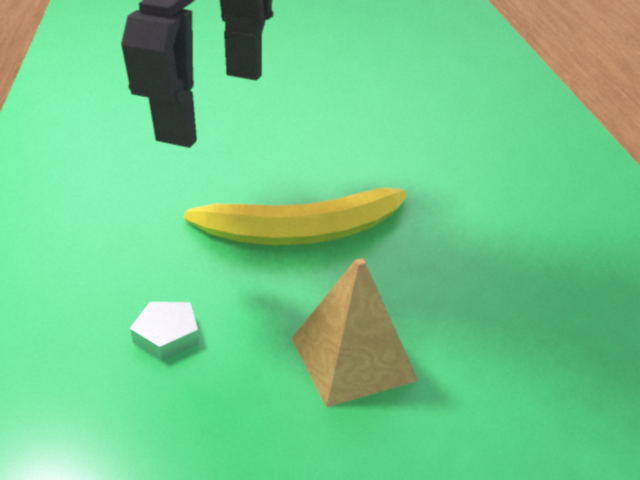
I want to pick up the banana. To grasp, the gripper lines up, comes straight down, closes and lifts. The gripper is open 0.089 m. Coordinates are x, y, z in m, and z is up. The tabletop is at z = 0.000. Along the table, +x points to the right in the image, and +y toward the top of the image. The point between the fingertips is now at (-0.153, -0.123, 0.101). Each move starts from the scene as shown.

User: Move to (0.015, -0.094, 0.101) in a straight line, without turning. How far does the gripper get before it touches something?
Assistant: All the way

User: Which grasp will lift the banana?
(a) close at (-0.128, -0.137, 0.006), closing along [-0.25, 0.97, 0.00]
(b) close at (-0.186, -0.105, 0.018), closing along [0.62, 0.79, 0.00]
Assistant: (a)

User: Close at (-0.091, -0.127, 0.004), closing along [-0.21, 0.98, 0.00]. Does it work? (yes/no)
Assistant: yes

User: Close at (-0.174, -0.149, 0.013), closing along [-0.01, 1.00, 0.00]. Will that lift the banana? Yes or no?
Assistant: No

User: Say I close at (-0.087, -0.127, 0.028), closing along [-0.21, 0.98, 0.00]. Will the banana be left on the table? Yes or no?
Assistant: Yes

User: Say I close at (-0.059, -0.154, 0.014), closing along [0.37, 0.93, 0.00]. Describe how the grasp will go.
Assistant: A finger hits the banana on the way in.

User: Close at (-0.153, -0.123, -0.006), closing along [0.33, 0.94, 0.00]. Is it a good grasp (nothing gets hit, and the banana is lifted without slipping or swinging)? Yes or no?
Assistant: No
